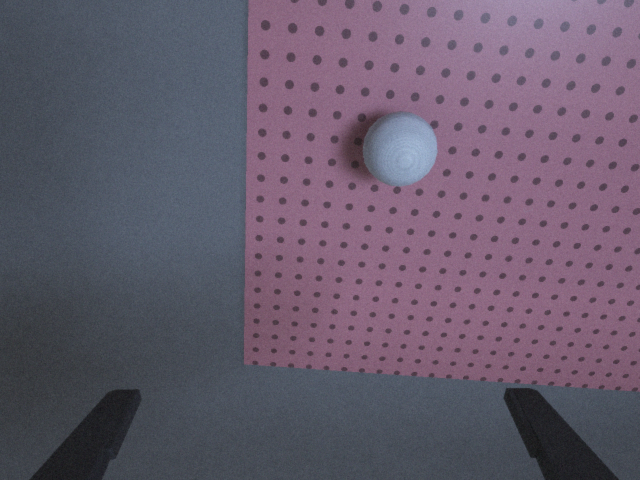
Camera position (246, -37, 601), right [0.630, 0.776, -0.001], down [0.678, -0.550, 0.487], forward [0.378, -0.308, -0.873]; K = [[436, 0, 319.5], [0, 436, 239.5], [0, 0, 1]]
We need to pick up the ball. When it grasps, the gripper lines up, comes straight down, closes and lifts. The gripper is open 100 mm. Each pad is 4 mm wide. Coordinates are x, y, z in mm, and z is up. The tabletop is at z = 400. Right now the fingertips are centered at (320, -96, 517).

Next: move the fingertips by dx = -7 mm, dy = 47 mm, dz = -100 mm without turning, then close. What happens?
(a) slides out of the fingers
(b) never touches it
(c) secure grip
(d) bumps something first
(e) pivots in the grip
c

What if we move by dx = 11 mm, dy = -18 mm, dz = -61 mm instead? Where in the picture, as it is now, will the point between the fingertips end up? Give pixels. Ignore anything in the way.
(305, 310)

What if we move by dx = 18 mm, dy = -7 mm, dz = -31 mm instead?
(338, 360)

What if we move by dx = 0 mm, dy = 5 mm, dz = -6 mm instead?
(336, 367)

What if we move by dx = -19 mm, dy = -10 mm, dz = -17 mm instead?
(255, 327)

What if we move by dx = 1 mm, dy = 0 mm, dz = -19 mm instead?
(324, 348)

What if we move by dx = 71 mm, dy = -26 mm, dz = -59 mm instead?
(373, 399)
